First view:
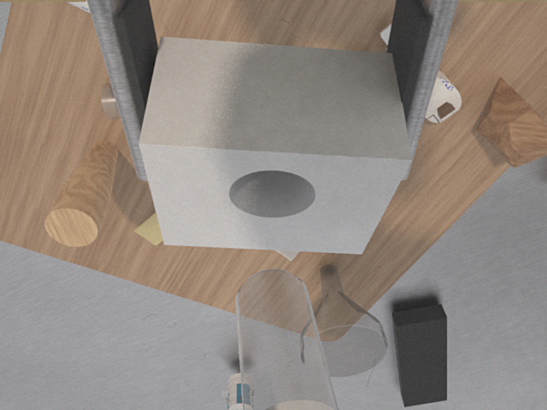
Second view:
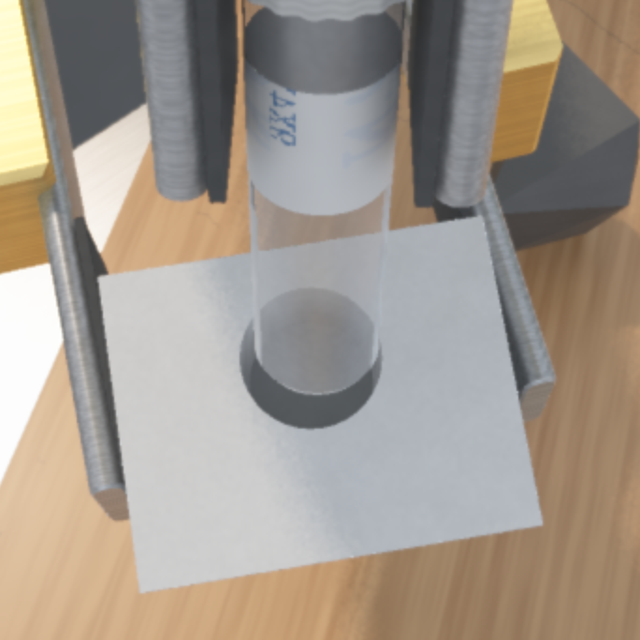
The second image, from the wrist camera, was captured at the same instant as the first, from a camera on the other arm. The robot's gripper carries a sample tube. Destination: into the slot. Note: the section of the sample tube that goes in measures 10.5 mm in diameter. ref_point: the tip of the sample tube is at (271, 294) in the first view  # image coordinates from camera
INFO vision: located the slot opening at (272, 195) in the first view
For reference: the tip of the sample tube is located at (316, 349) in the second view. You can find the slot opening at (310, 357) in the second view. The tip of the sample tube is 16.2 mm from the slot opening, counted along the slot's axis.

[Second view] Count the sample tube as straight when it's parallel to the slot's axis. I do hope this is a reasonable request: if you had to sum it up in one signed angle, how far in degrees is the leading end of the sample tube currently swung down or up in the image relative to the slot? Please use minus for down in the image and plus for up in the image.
-28.8°
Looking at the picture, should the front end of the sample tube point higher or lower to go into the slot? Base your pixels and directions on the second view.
higher
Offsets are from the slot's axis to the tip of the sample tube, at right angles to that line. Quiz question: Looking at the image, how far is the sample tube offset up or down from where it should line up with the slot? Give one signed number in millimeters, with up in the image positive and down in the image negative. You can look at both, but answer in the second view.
-1.6 mm
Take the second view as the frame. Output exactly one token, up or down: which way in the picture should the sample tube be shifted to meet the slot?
up
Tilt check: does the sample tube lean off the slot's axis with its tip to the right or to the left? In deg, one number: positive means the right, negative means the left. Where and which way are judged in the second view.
-0.5
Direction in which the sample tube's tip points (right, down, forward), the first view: [-0.11, -0.50, 0.86]
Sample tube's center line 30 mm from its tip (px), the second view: (322, 80)
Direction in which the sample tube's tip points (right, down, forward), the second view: [-0.02, 0.65, 0.76]
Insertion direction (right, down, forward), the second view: [-0.01, 0.21, 0.98]
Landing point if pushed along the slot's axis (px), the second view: (316, 374)
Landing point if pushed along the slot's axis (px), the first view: (273, 201)
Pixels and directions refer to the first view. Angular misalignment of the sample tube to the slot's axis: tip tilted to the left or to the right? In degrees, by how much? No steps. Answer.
Left, 6.9°
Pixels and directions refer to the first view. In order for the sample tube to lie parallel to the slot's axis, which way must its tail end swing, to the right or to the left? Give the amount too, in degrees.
Left, 6.9°
